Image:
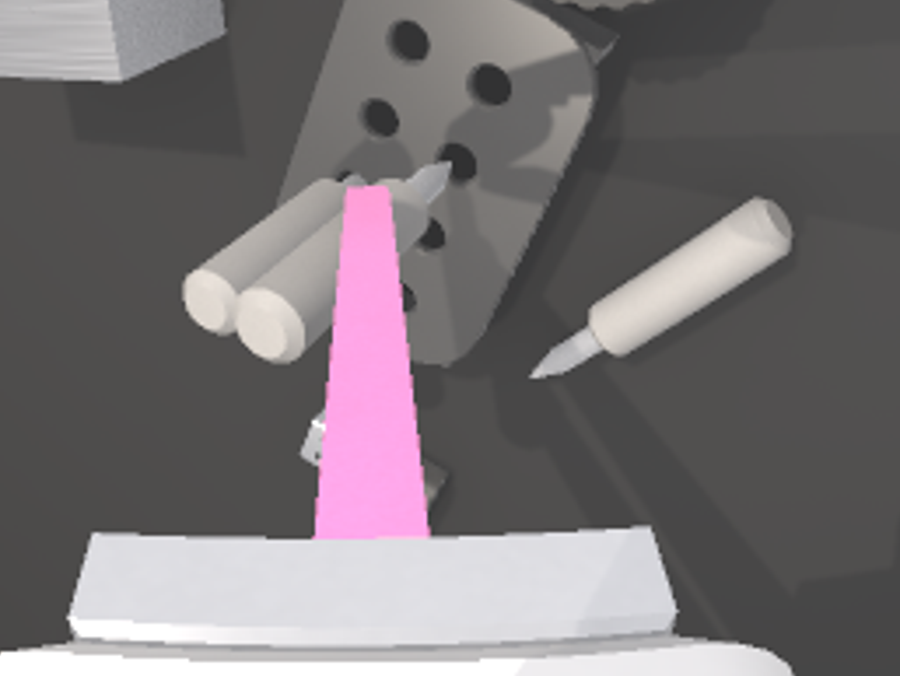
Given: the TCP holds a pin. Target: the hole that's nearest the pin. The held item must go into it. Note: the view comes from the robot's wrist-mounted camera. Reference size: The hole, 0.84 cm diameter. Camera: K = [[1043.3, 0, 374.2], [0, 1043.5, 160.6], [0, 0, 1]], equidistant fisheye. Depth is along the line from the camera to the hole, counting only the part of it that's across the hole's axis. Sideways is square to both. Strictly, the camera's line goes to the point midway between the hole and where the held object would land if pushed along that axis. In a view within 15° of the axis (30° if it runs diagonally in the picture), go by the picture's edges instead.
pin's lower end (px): (449, 163)
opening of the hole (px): (456, 164)
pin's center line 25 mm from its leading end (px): (393, 214)
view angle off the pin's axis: 32 degrees
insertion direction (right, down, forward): [0.46, -0.35, 0.82]
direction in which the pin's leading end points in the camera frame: [0.46, -0.36, 0.81]
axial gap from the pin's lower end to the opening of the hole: 1.5 mm
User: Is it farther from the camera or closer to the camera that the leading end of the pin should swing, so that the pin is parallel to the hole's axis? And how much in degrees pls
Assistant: 0 degrees
